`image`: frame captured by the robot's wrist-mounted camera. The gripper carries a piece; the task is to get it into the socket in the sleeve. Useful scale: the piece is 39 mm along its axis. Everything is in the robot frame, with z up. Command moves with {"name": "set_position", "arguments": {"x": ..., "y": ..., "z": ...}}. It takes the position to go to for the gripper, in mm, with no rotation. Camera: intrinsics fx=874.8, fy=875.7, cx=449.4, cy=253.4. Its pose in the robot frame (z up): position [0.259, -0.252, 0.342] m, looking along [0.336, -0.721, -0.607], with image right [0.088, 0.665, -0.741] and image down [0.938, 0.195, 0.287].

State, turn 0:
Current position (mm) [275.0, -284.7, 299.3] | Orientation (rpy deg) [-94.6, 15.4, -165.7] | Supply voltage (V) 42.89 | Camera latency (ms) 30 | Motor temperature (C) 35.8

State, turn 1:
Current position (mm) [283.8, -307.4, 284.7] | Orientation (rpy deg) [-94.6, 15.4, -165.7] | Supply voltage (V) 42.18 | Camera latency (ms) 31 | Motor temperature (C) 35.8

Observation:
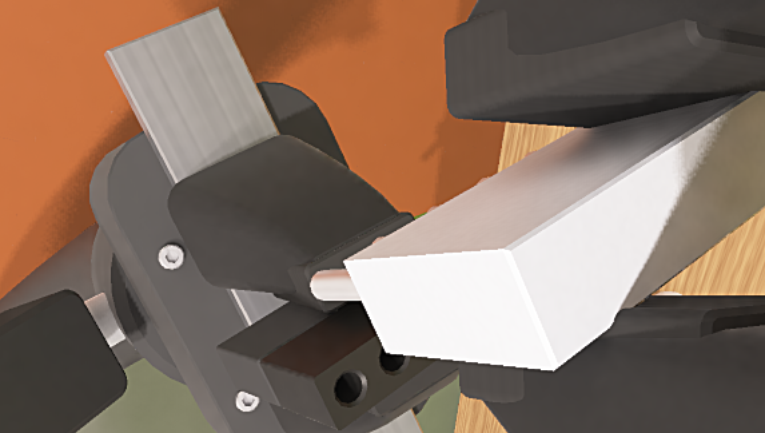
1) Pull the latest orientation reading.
[-94.6, 15.4, -165.7]

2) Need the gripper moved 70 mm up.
{"name": "set_position", "arguments": {"x": 283.8, "y": -307.4, "z": 354.7}}

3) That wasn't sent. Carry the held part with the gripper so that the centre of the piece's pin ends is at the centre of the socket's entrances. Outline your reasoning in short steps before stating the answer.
Now at [283.8, -307.4, 284.7]
Move by [23.0, -17.5, -12.2]
x: 283.8 + 23.0 = 306.8
y: -307.4 - 17.5 = -324.9
z: 284.7 - 12.2 = 272.5
Answer: {"name": "set_position", "arguments": {"x": 306.8, "y": -324.9, "z": 272.5}}

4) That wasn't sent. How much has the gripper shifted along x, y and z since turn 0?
[8.8, -22.7, -14.6]
